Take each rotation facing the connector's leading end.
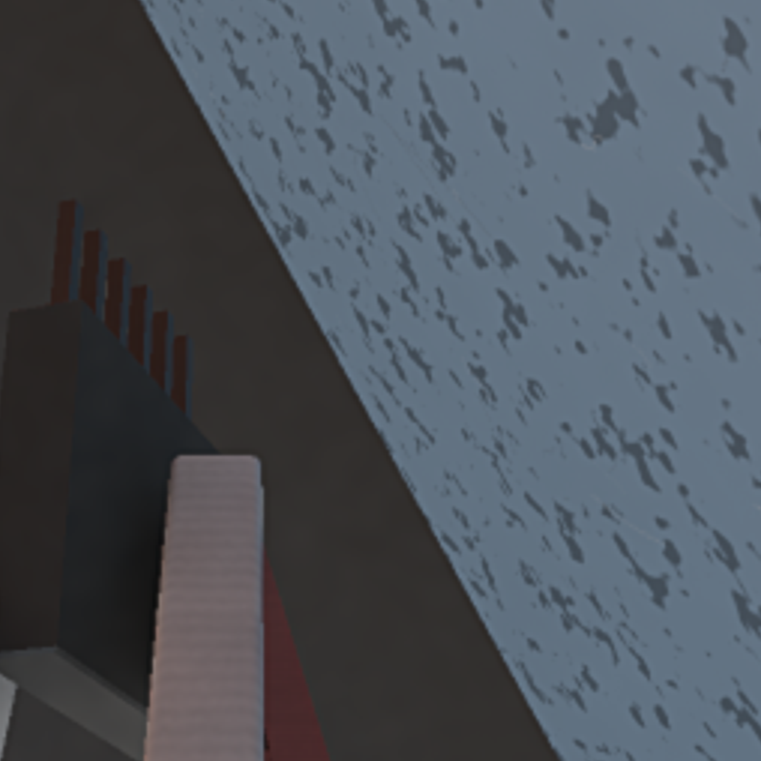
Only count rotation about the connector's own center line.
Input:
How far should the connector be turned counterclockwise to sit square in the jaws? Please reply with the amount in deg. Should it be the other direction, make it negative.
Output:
+19
